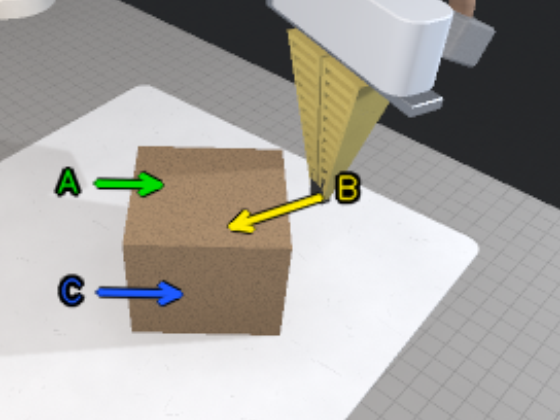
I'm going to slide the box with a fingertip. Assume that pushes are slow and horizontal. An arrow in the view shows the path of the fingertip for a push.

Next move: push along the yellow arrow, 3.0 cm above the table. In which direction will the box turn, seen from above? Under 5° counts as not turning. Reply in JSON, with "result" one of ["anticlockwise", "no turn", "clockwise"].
{"result": "anticlockwise"}
